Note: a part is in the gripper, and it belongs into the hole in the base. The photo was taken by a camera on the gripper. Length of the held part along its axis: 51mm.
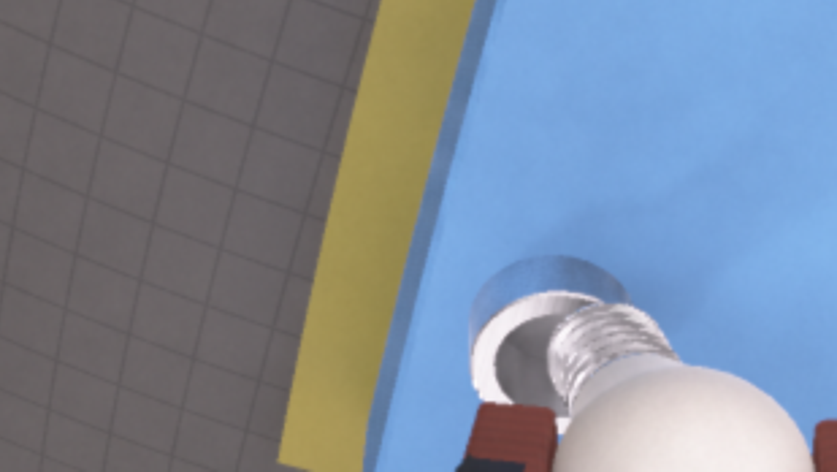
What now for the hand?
Tilt the part's tail end 9 degrees left and 3 degrees farther from the camera, pivoting on its leading end. Shift the part 0.007 m left and 0.003 m farther from the camera. Then push it straight in.
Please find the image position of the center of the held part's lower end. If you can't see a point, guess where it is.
[603, 351]
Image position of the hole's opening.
[558, 367]
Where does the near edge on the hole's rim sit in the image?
[549, 314]
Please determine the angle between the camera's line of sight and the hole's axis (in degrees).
33 degrees
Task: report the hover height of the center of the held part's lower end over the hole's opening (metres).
0.002 m
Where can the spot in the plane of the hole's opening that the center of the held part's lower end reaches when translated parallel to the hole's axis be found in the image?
[602, 342]
